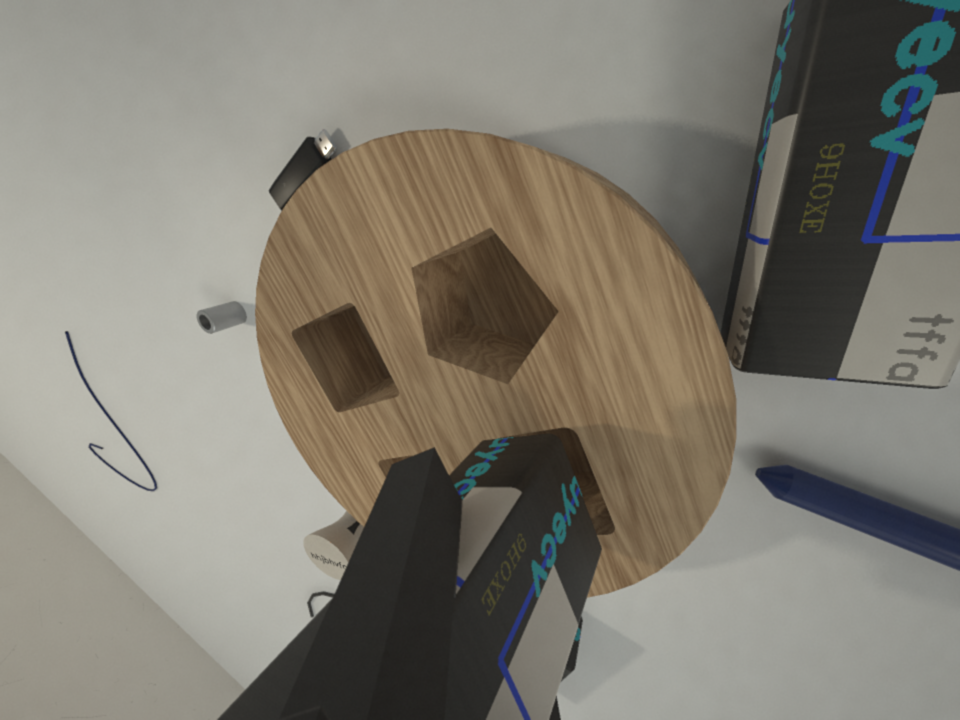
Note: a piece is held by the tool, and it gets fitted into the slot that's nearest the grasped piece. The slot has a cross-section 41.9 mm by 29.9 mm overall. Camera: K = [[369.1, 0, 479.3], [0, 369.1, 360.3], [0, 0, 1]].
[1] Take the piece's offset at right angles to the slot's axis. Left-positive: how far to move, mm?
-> -3.2 mm
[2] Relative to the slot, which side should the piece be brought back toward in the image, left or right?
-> Right
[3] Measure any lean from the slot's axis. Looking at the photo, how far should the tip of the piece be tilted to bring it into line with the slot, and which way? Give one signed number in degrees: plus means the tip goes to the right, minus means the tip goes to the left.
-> -7°
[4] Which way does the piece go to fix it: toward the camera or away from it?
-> Away from the camera, 4.8 mm.
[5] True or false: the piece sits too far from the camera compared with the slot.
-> False
